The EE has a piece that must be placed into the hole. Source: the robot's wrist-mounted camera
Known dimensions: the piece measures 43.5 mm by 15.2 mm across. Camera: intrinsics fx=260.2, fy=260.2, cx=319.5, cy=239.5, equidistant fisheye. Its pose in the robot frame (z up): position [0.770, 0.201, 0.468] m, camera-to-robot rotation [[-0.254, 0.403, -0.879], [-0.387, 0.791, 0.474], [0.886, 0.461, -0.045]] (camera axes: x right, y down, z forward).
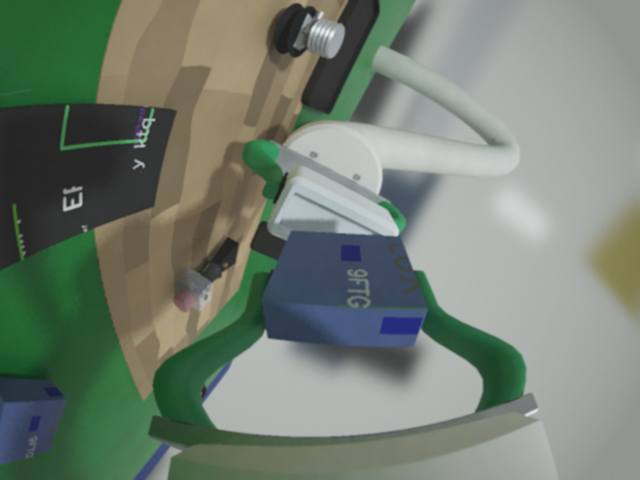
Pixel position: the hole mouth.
(333, 233)

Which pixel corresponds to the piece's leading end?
(344, 249)

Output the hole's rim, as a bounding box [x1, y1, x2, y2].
[275, 191, 388, 268]

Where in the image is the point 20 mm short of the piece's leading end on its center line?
(344, 278)

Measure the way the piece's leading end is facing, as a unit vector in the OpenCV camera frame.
[0.09, -0.45, 0.89]

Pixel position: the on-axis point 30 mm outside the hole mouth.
(339, 275)

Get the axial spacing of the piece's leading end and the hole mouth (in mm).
14.3

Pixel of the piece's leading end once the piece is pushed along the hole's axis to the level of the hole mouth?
(341, 232)

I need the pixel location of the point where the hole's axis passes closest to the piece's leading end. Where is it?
(336, 251)

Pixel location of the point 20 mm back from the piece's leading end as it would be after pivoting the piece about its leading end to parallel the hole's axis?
(350, 281)

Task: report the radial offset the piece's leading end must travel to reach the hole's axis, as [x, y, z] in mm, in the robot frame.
[0.9, 2.1, -2.8]

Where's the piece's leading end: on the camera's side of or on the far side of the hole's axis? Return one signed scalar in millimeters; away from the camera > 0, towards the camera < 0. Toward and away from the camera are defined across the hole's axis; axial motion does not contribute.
-0.2

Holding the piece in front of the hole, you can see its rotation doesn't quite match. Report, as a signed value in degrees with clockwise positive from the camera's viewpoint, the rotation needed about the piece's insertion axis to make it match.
+28 degrees

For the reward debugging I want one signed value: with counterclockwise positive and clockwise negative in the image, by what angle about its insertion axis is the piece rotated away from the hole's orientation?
28°

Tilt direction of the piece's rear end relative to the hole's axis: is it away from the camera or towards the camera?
towards

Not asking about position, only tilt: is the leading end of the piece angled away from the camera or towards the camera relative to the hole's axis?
away

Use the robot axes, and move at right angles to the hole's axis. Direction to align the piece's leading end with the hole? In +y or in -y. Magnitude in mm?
2.1 mm +y

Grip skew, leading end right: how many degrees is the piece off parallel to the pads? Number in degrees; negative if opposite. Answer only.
6

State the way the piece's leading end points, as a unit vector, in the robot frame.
[-0.99, 0.02, -0.17]

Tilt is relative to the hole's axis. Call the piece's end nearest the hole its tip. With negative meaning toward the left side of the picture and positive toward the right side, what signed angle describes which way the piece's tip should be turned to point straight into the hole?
-6°

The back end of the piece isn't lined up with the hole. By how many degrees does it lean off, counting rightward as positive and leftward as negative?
-6°

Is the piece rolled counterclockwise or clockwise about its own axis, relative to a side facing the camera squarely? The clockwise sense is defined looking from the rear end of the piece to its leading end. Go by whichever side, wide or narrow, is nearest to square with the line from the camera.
clockwise
